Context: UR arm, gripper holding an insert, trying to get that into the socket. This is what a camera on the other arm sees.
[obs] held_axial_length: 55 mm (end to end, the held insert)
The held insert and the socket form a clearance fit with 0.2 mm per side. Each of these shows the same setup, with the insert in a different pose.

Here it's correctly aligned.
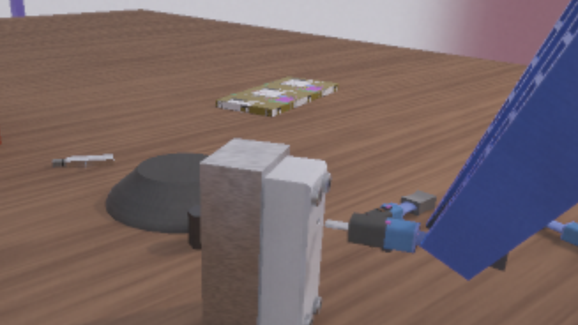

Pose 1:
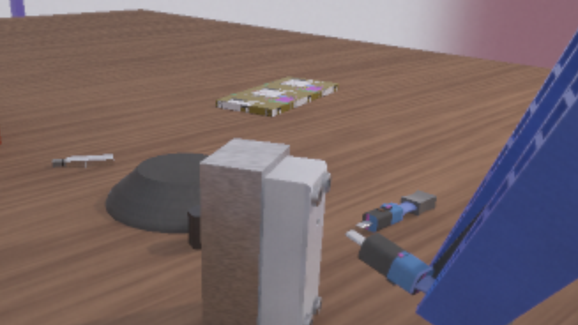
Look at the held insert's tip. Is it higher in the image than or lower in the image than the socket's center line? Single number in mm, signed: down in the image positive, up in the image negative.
1.8

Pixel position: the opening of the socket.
(318, 222)

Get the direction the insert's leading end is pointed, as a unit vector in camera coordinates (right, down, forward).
[-0.66, -0.50, 0.56]

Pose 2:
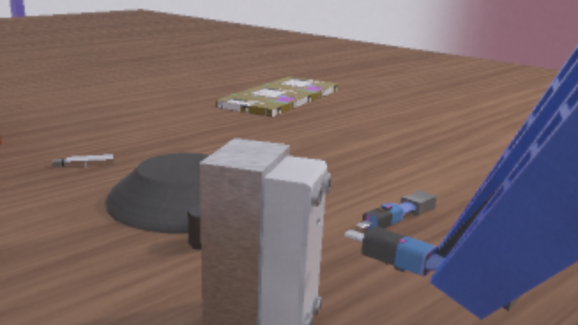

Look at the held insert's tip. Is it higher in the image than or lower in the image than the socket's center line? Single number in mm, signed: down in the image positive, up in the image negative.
2.0

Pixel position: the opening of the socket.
(318, 222)

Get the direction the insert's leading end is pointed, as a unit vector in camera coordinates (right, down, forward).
[-0.76, -0.29, 0.58]

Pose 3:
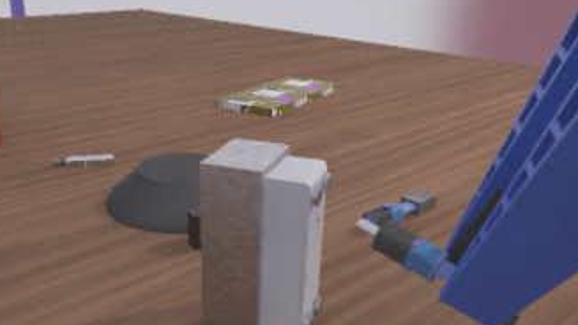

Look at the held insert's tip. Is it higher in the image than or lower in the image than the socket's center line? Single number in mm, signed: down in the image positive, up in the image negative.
-2.2

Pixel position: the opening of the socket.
(318, 222)

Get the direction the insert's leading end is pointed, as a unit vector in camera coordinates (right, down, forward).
[-0.76, -0.48, 0.44]

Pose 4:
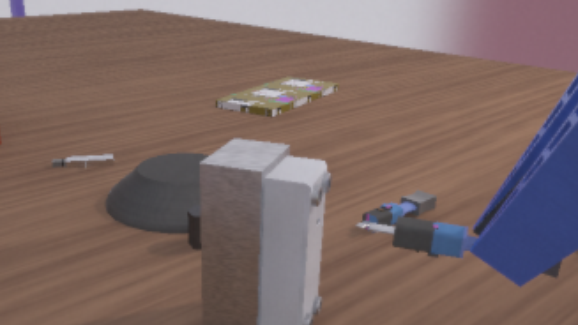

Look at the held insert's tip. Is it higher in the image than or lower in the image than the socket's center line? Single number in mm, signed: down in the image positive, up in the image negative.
-1.1

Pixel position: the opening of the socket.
(318, 222)

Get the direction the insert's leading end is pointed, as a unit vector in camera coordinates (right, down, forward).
[-0.93, -0.17, 0.32]

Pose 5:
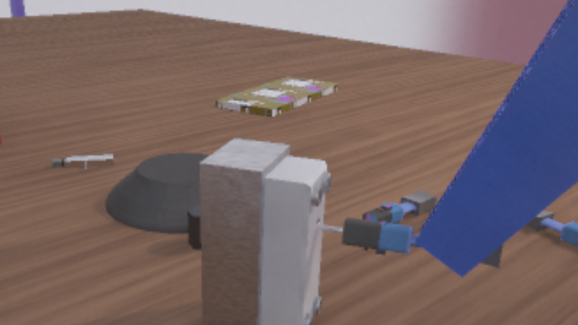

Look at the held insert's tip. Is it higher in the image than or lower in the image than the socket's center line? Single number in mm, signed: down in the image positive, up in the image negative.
1.6

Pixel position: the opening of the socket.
(318, 222)

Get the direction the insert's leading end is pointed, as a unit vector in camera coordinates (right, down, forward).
[-0.95, -0.14, 0.28]

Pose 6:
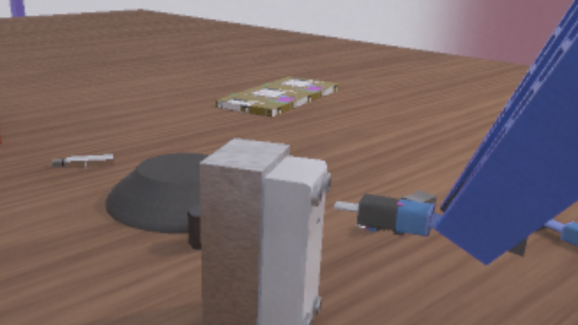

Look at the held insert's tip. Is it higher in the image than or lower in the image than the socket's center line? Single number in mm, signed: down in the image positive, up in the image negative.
-6.2

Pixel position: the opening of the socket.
(318, 222)

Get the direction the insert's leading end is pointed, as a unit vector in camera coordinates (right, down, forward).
[-0.91, -0.17, 0.37]
